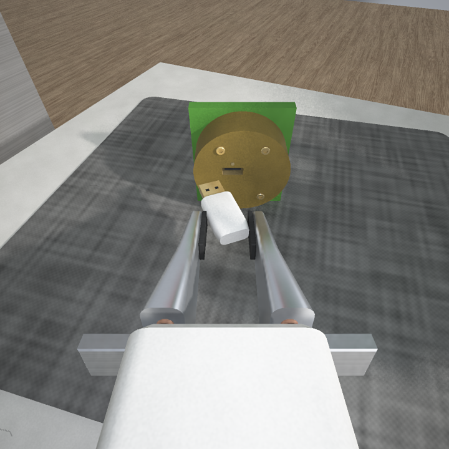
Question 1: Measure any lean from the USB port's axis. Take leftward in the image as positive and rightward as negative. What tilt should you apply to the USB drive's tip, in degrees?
-21°
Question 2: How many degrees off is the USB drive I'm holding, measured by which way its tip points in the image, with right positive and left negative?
-21°
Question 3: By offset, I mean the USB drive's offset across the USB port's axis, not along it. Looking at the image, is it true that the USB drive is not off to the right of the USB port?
Yes
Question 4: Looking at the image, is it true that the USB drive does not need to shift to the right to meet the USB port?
No
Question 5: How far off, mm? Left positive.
13.4 mm
